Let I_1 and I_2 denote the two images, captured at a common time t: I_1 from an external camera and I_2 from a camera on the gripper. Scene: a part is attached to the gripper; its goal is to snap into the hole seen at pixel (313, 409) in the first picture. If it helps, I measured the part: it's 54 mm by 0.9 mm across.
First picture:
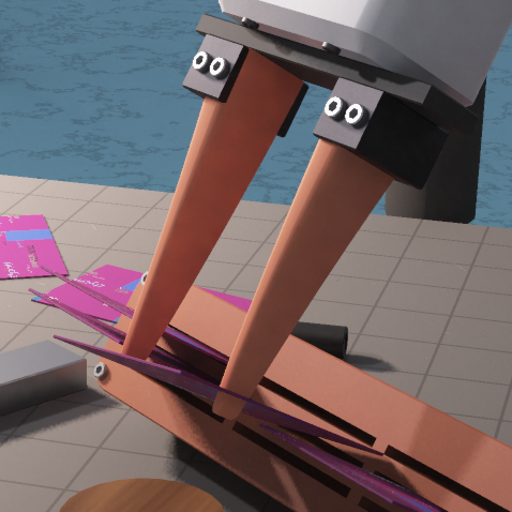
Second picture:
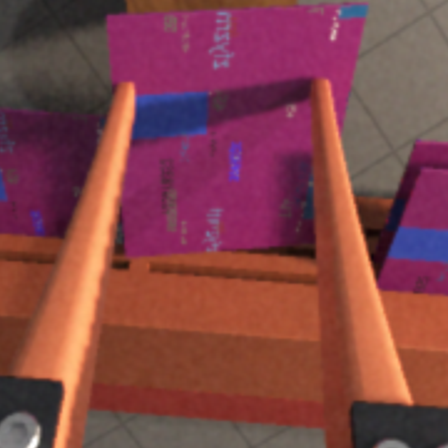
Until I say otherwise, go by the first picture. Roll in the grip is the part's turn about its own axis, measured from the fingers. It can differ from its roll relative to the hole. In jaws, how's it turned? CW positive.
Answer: -9°
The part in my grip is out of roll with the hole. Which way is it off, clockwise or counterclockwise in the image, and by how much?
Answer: Counterclockwise, by 9°.
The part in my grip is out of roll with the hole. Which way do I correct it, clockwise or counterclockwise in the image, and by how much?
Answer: Clockwise, by 9°.
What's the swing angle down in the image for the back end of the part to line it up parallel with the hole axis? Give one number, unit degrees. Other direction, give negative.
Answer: -2
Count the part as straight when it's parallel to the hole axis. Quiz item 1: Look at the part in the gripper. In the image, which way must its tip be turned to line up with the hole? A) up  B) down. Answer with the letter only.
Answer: B
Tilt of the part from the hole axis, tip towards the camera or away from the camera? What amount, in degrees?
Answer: Away, 1°
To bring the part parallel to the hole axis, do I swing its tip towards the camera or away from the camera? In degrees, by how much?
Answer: Towards, 1°
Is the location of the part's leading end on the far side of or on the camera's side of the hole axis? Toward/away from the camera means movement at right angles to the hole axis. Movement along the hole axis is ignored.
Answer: Camera's side
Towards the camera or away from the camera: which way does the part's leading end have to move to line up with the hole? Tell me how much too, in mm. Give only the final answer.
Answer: Away, 8 mm
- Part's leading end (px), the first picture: (317, 435)
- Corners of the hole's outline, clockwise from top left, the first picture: (260, 373), (376, 438), (371, 447), (255, 382)
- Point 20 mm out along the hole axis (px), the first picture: (271, 389)
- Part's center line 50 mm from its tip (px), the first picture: (205, 390)
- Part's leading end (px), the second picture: (222, 249)
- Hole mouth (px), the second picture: (250, 274)
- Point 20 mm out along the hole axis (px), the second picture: (257, 234)
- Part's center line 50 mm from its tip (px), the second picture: (231, 128)
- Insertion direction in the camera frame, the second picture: [-0.04, 0.72, 0.69]
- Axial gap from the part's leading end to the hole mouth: 2 mm
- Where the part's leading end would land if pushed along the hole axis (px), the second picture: (222, 252)
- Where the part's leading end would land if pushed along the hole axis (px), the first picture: (321, 436)
